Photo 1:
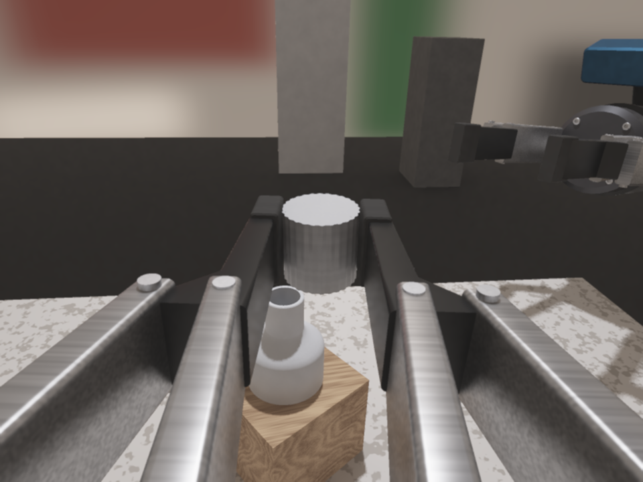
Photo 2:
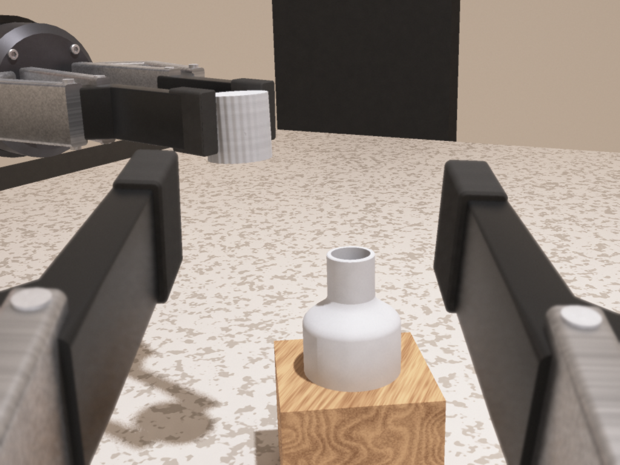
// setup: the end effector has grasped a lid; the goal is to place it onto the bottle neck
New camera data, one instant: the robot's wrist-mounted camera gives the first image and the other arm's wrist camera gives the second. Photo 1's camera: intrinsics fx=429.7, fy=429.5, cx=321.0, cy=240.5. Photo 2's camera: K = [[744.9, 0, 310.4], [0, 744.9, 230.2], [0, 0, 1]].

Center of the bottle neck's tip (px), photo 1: (284, 296)
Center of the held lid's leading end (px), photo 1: (320, 273)
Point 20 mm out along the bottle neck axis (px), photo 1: (283, 259)
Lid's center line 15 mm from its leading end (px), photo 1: (320, 236)
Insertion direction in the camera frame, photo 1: [-0.02, 0.90, 0.44]
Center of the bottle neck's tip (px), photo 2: (350, 253)
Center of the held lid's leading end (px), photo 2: (240, 158)
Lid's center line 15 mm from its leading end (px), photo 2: (237, 120)
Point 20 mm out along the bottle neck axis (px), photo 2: (349, 204)
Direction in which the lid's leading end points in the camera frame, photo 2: [0.05, 0.97, 0.25]
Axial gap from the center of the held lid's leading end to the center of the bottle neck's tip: 3.73 cm
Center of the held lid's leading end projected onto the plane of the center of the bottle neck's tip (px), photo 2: (245, 247)
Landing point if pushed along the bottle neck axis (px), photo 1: (318, 354)
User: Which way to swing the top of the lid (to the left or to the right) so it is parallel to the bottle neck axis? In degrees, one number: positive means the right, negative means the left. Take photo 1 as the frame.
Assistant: 1
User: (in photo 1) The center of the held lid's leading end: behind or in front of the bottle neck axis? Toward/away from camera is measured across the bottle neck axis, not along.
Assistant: In front
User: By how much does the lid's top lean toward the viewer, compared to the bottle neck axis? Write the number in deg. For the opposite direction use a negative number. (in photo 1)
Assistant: 2
